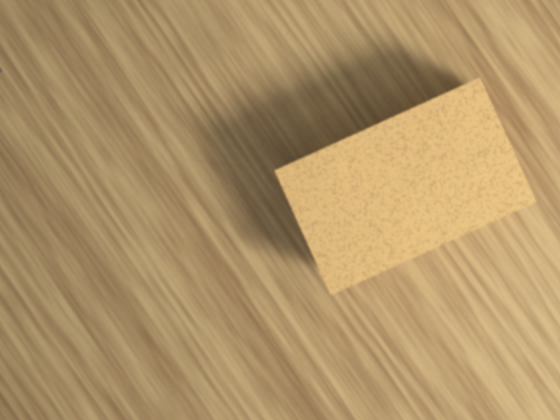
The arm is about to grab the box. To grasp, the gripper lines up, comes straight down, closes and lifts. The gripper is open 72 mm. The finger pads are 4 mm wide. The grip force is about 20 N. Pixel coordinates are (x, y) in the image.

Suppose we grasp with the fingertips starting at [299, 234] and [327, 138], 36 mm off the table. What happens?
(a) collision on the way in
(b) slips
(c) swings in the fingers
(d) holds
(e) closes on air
b
